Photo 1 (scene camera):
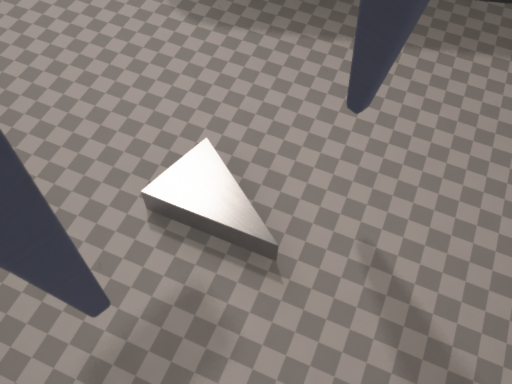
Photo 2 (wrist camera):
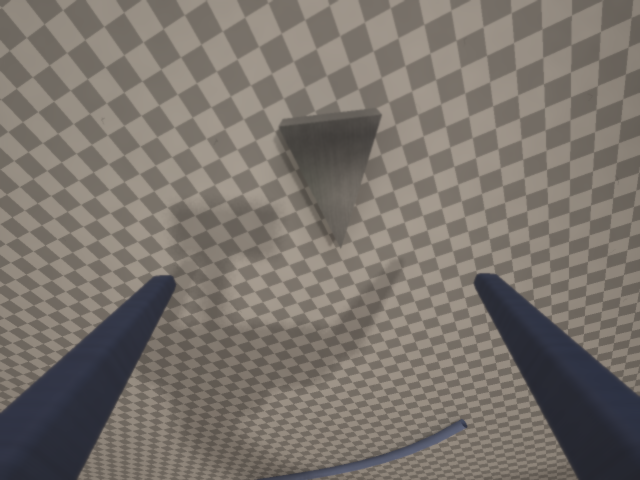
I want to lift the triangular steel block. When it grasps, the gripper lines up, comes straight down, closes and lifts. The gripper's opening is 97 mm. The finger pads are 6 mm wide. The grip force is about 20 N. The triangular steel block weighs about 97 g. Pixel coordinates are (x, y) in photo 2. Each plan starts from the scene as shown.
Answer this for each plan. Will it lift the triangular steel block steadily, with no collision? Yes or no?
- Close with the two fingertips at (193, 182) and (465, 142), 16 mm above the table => No
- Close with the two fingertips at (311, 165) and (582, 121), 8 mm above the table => No
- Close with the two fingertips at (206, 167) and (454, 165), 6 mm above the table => Yes
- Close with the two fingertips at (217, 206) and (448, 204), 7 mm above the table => Yes
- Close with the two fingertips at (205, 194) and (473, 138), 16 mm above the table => No
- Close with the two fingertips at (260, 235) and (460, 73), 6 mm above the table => Yes
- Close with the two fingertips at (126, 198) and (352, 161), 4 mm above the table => No
